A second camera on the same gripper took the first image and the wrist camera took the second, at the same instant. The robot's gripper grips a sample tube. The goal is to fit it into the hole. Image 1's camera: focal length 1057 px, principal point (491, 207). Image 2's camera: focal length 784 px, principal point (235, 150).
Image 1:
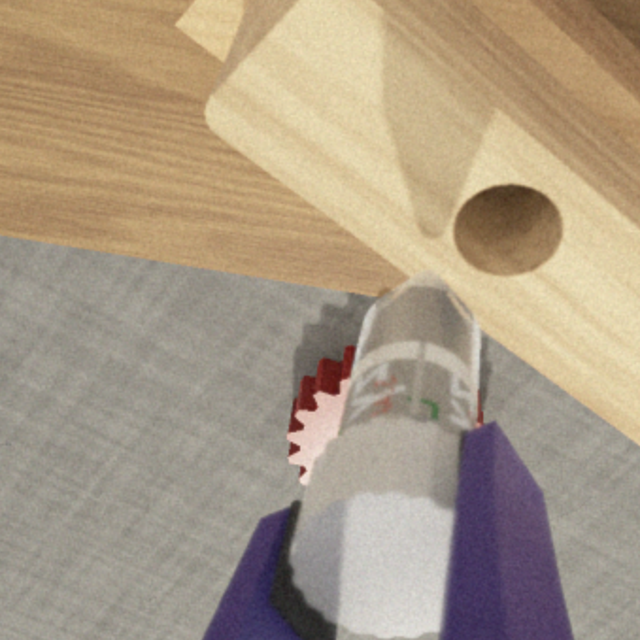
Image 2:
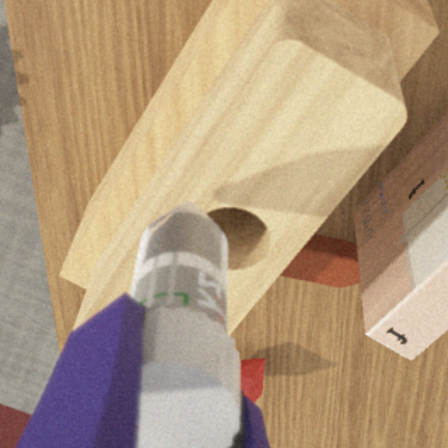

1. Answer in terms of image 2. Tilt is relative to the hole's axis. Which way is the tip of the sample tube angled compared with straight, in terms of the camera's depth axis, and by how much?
Away from the camera, 5°
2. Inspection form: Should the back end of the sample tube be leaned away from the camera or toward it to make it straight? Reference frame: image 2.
The back end should be leaned 5° away from the camera.
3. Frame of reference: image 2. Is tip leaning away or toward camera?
away
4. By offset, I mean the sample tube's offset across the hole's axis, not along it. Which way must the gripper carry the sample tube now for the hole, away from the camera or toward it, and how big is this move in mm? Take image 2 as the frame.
Away from the camera, 9.2 mm.
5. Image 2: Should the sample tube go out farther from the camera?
Yes
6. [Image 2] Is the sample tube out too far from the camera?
No
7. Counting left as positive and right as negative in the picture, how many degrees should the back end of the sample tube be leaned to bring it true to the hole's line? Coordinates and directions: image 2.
3°
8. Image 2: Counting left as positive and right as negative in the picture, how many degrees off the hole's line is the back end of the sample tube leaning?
-3°
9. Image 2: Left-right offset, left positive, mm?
9.9 mm
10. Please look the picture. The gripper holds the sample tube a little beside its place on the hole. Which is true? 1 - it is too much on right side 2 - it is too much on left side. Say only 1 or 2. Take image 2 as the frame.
2
